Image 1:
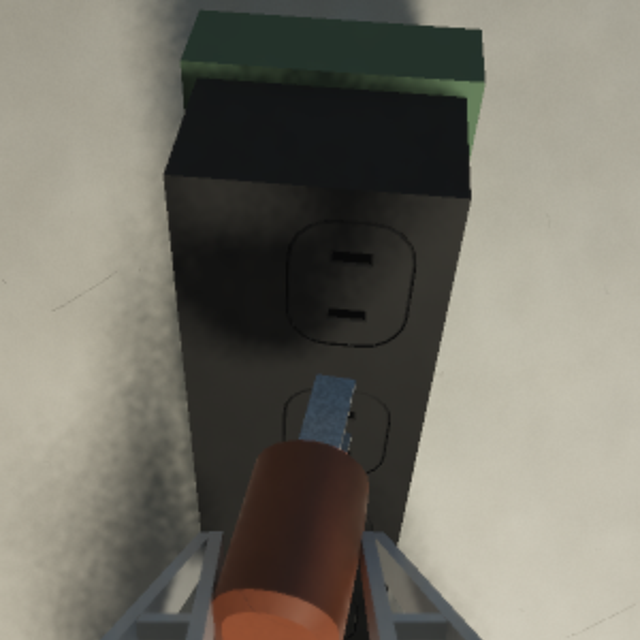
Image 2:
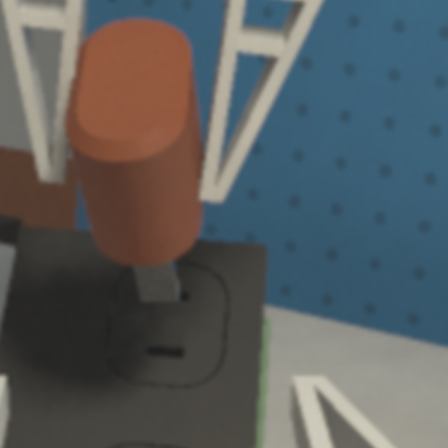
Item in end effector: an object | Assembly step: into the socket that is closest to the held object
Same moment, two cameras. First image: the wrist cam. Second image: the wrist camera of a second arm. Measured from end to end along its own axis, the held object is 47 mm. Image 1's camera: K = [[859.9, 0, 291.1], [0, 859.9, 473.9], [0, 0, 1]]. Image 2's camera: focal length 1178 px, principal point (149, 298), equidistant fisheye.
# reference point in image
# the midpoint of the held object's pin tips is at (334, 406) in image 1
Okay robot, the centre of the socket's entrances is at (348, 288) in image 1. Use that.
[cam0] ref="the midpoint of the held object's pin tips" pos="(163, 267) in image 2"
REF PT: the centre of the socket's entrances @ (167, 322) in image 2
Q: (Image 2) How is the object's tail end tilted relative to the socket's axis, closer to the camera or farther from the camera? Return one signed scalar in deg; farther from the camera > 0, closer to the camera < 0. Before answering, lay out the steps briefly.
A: Leading end at (163, 267)
30 mm back along its center line: (141, 153)
If it were straight, that would be at (163, 154)
The difference has a component of 1.3 px farther from the camera
At about 5.11 px/mm, that's 1.3 / 5.11 = 0.3 mm
Its tail end leans asin(0.3 / 30) = 1° that way, so its leading end points closer to the camera
Answer: 1
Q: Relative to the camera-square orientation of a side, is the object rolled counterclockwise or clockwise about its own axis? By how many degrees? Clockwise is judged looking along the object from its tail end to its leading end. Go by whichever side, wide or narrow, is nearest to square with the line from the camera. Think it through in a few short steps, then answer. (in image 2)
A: Across its leading end, its midline runs from (145, 267) to (181, 267)
Square to the camera, that would run from (145, 270) to (181, 263)
So it's rolled about 13° clockwise
Answer: 13° clockwise
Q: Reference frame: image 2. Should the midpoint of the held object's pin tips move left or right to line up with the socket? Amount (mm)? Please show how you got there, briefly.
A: Leading end at (163, 267), socket at (167, 322)
Gap along the axis ≈ 24.9 mm
Pushed straight in, it lands at (163, 341)
Its miss has a component of 4.5 px left
Scale that way ≈ 5.29 px/mm
Offset = 4.5 / 5.29 = 0.9 mm
Answer: 0.9 mm right
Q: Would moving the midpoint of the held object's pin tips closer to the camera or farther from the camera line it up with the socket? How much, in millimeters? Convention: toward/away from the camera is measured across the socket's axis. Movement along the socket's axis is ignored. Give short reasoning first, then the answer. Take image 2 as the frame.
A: Image 2: leading end at (163, 267), socket at (167, 322)
Image 1: leading end at (334, 406), socket at (348, 288)
Let g be the gap along the axis, d the offset away from image 2's camera, and s the offset to the right in image 2
s ≈ -0.9 mm
In image 2 it looks 9.3 mm out along the axis: 0.53 g + 0.85 d = 9.3
In image 1 it looks 19.2 mm out along the axis: 0.63 g - 0.77 d - 0.07 s = 19.2
Solving: g = 24.8 mm, d = -4.5 mm
Answer: 4.5 mm farther
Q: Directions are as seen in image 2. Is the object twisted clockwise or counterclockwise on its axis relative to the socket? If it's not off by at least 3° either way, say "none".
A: none
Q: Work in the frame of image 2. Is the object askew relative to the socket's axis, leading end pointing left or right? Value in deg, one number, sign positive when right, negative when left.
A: 6
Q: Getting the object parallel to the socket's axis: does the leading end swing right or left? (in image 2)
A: left
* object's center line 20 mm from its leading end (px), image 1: (311, 500)
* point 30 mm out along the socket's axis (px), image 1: (337, 410)
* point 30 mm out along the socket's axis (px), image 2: (168, 228)
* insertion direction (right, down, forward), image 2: [0.01, 0.54, 0.84]
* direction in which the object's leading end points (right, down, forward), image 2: [0.12, 0.55, 0.83]
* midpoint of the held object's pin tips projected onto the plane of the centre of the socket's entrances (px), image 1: (344, 307)
